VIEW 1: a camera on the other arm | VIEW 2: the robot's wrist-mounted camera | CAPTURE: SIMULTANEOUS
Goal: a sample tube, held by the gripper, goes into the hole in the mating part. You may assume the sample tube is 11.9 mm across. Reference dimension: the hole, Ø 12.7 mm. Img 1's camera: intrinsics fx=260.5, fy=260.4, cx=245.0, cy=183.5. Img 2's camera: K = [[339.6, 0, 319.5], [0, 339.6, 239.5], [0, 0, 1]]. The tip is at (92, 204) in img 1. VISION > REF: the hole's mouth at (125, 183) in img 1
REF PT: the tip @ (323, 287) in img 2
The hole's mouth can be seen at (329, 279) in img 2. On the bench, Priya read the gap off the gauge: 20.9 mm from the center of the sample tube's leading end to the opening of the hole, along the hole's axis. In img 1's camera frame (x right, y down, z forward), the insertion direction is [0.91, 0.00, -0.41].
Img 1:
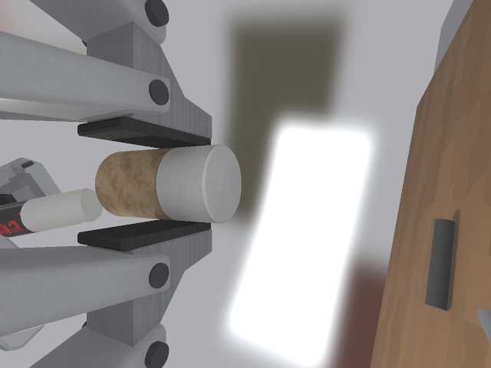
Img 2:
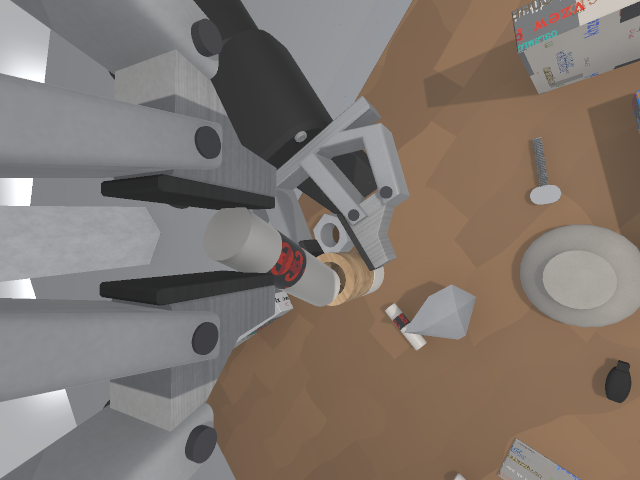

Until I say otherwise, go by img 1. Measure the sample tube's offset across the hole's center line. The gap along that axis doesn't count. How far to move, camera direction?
5 mm toward the camera.

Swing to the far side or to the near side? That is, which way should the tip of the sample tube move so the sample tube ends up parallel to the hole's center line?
Near side

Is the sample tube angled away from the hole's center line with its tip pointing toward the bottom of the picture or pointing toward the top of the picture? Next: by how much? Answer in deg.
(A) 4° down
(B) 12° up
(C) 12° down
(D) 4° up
B
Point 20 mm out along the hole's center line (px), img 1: (81, 183)
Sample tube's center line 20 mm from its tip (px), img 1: (41, 214)
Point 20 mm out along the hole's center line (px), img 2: (301, 285)
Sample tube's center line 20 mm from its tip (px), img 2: (288, 267)
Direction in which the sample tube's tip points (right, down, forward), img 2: [0.44, 0.36, 0.82]
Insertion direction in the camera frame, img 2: [0.48, 0.01, 0.88]
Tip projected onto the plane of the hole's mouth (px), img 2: (351, 280)
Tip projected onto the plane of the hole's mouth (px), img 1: (136, 206)

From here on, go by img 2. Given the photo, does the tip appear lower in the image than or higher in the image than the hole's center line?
Lower

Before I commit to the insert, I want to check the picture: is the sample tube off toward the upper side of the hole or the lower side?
It's off toward the lower side in the picture.
